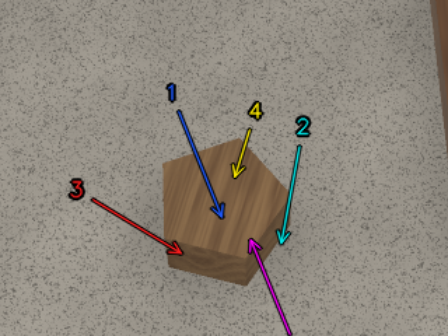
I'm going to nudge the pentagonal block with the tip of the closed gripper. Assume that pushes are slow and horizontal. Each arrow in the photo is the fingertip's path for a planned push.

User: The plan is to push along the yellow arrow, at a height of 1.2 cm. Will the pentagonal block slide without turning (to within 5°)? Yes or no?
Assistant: Yes
